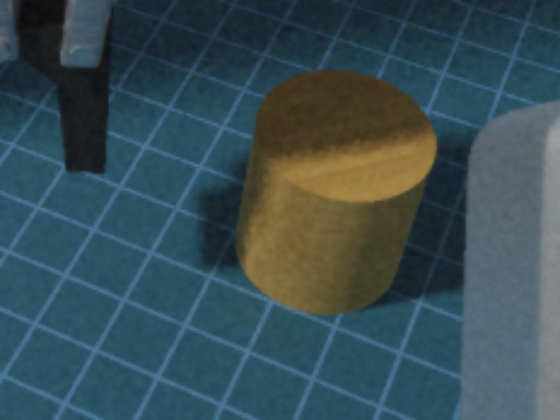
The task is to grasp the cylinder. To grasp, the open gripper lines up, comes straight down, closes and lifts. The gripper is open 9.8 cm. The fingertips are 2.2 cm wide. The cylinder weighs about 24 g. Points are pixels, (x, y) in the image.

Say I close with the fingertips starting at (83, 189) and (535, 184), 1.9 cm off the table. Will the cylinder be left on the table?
No
